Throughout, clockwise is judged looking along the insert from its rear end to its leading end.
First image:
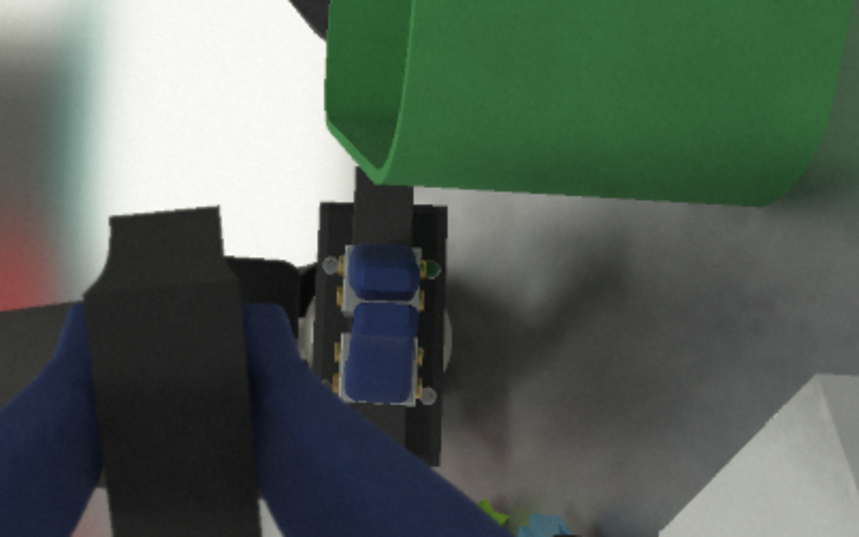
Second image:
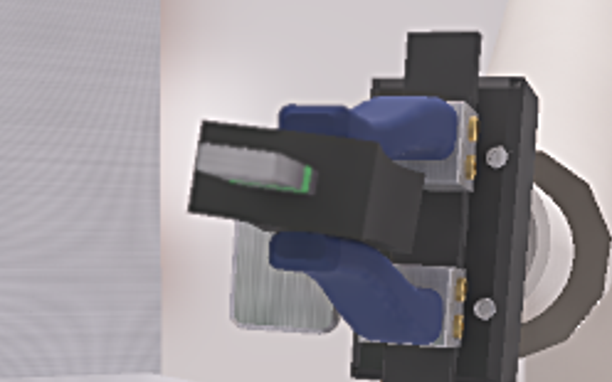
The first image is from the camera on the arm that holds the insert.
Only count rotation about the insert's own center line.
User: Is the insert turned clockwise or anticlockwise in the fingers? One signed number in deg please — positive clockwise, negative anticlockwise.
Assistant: -5.9
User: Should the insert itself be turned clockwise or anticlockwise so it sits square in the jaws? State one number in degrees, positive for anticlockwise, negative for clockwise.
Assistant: -5.9
